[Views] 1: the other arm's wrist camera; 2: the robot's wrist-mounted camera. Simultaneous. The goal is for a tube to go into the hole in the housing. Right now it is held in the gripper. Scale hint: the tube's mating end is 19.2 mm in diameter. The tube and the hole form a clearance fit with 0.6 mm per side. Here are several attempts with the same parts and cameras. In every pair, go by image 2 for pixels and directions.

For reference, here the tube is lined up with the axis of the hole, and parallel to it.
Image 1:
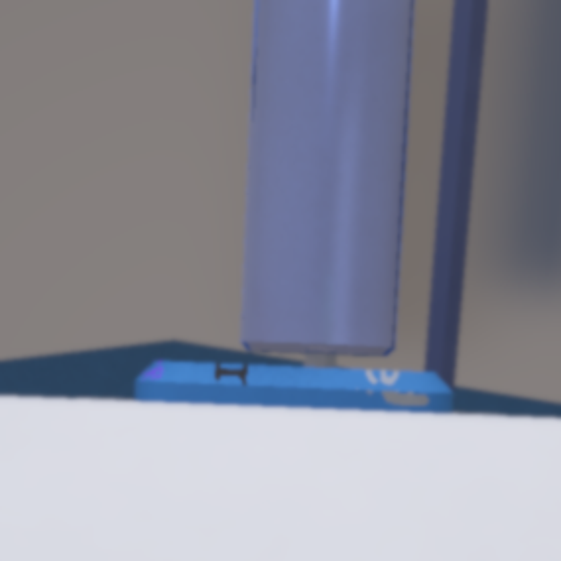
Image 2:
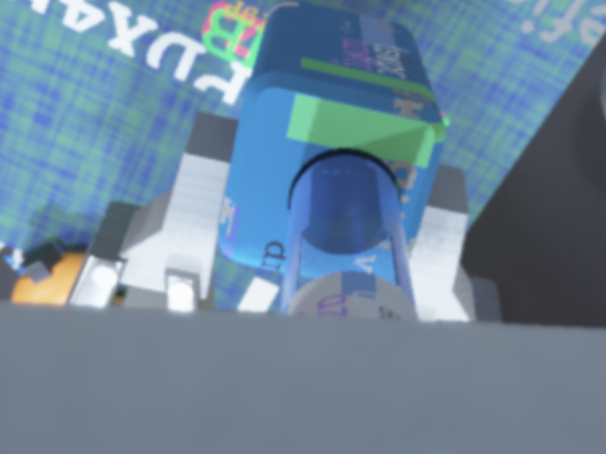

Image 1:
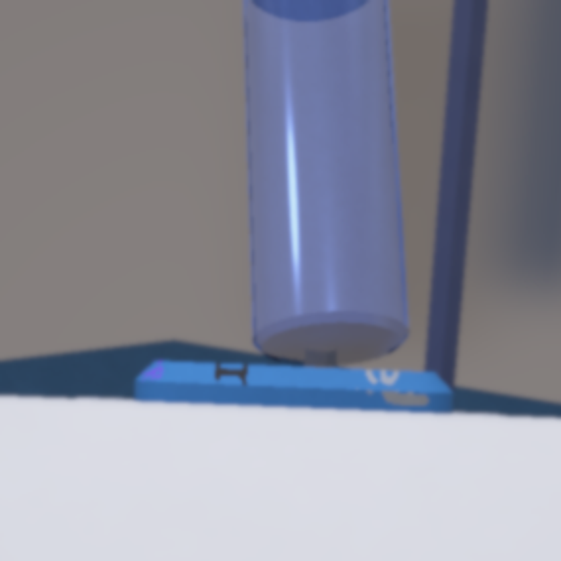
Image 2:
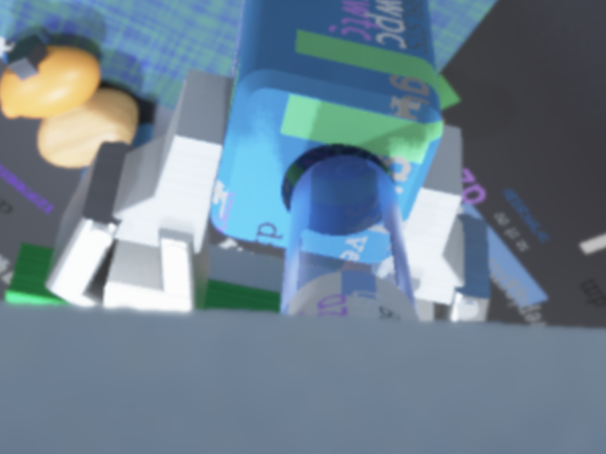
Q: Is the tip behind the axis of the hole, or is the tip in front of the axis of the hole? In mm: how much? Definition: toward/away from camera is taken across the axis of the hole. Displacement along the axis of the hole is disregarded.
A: behind, 1.1 mm
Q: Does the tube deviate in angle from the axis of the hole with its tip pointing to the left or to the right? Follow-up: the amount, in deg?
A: left, 1°
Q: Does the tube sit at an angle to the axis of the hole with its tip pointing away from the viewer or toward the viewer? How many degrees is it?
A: away, 18°
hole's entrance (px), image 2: (337, 191)

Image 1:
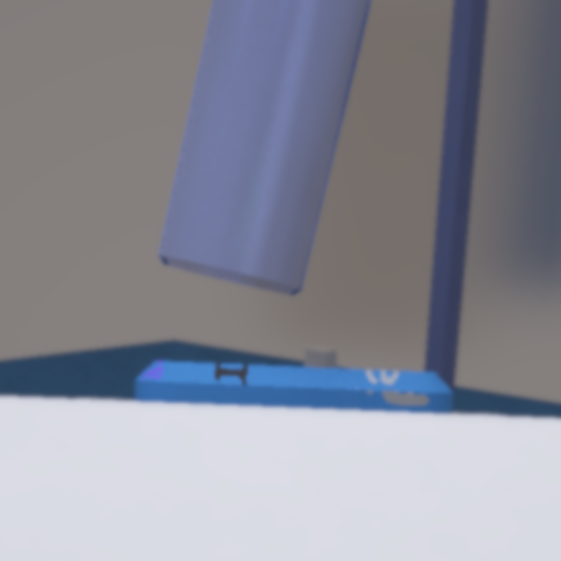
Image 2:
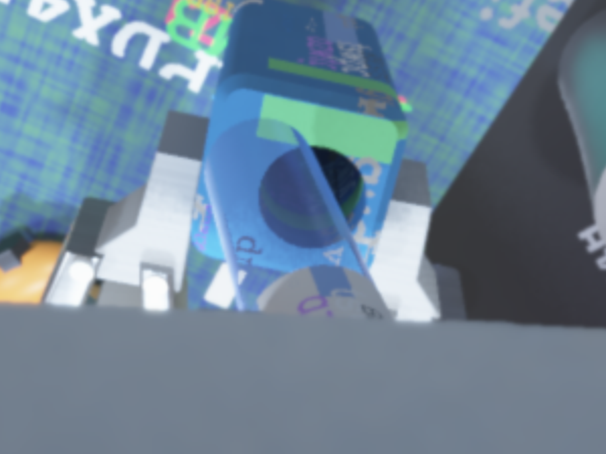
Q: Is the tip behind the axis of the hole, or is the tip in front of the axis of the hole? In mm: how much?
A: in front, 9.5 mm
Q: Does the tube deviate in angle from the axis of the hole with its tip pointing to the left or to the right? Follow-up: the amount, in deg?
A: left, 10°
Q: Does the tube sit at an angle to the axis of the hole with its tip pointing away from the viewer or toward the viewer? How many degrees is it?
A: toward, 6°
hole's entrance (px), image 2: (312, 198)
